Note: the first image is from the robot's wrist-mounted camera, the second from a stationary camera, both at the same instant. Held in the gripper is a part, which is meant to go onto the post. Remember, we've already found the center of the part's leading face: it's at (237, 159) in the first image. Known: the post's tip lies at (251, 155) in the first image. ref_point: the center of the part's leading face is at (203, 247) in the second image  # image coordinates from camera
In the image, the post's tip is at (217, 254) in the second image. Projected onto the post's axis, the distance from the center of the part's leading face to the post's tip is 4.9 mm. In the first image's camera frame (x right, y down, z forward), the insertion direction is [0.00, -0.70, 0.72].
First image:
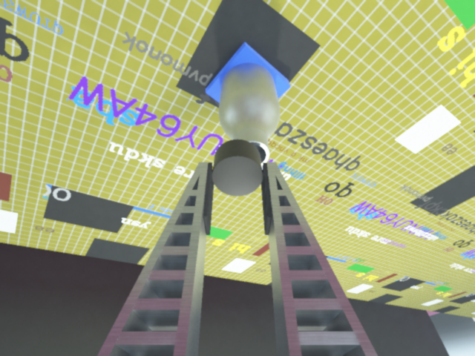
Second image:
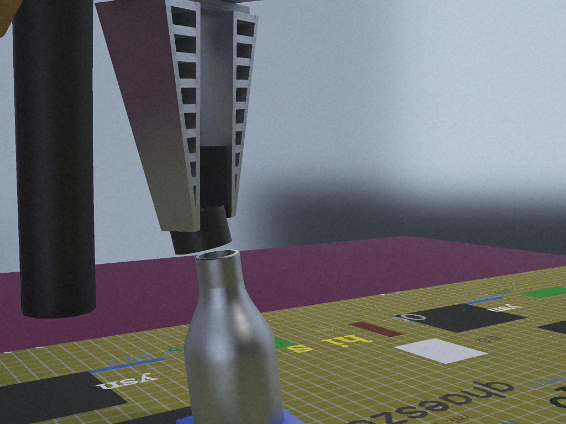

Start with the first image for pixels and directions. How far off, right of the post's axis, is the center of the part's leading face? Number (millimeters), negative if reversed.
-8.0
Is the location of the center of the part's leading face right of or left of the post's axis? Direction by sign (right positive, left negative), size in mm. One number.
-8.0
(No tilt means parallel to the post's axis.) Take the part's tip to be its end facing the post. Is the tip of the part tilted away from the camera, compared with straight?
Yes
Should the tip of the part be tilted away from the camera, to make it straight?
No
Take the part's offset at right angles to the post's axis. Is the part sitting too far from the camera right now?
No
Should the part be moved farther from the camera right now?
Yes
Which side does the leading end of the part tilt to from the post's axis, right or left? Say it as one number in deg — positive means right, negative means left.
-0.3
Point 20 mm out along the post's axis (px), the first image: (253, 180)
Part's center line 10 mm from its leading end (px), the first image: (237, 169)
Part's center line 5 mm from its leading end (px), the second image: (201, 236)
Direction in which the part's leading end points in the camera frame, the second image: [0.22, 0.97, 0.09]
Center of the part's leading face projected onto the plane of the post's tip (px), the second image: (205, 258)
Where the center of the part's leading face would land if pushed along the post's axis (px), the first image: (237, 153)
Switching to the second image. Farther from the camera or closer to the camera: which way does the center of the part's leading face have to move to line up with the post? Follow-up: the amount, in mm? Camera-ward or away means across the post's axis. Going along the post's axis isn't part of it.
6.2 mm farther
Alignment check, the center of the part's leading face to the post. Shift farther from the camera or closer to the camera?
Farther
